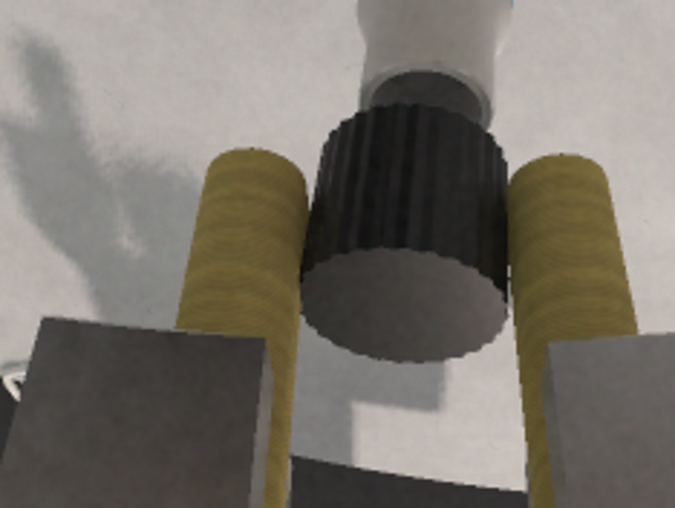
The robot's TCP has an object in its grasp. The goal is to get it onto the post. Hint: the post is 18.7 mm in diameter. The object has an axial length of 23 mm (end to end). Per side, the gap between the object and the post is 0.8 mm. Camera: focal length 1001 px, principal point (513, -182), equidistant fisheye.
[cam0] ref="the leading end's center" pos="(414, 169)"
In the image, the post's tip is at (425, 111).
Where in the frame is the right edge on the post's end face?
(493, 117)

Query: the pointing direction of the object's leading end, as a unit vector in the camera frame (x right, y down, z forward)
[-0.01, -0.47, 0.88]

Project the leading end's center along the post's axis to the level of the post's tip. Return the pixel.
(416, 139)

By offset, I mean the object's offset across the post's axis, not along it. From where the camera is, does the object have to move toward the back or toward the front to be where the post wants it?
front

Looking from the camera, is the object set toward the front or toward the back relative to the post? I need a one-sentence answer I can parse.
It is set toward the back.
